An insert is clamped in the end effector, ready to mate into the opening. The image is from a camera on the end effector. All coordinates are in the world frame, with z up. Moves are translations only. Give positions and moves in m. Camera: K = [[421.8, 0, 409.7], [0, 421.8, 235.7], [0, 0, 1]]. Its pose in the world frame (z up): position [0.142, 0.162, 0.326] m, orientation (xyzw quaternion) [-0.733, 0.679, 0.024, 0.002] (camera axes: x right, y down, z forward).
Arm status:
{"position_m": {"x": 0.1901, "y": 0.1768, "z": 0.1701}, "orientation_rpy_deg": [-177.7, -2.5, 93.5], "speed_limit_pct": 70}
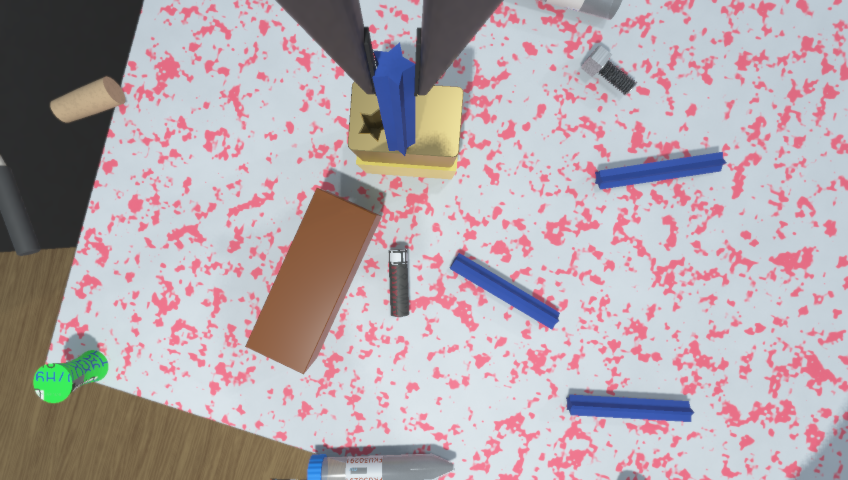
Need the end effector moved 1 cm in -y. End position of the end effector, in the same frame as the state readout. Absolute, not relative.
{"x": 0.1901, "y": 0.1668, "z": 0.1701}
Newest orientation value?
[-177.7, -2.5, 93.5]
